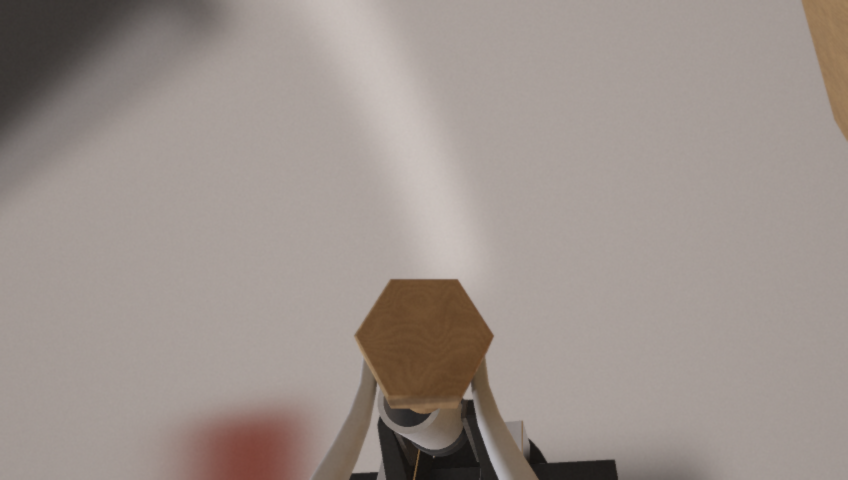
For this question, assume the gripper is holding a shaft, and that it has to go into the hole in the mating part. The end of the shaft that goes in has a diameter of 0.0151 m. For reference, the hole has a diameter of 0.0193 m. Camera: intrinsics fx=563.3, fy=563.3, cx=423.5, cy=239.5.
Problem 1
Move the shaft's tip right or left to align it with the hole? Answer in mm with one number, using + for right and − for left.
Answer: -6.3
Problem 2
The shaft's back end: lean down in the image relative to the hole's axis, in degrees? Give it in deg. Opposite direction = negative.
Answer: 5
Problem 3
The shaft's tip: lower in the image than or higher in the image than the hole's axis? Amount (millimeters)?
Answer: 1.2 mm higher
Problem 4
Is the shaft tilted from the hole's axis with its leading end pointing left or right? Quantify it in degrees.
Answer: 16° left
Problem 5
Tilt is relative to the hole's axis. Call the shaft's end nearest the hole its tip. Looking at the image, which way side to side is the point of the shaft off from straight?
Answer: Left
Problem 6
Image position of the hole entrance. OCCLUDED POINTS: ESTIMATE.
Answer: (409, 398)
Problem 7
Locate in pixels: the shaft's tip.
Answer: (423, 391)
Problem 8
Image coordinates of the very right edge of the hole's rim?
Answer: (436, 396)
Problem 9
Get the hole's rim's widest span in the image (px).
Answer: 57
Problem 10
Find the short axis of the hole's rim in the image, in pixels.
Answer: 51
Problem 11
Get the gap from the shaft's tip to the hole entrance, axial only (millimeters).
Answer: 3.4
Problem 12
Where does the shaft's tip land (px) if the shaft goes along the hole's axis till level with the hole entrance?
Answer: (426, 393)
